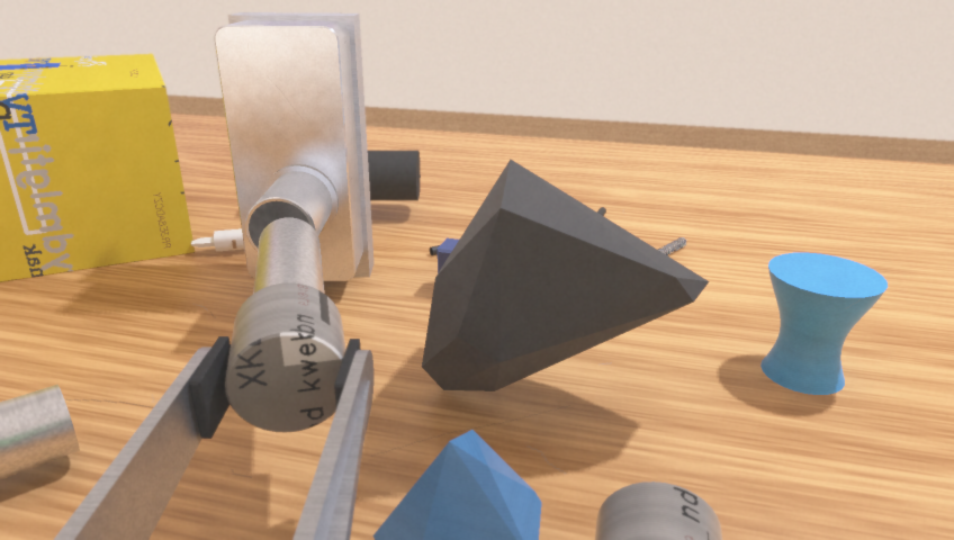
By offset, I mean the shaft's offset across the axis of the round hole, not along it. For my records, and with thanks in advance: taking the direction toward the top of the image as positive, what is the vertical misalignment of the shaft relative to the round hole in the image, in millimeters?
-1 mm

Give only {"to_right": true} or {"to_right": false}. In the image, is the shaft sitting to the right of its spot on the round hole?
{"to_right": true}

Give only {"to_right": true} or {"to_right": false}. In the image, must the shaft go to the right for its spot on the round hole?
{"to_right": false}

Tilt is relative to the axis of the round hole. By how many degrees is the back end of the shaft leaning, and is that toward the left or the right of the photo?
13°, toward the right.

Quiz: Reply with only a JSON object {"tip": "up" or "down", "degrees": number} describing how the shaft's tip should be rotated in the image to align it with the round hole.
{"tip": "down", "degrees": 2}
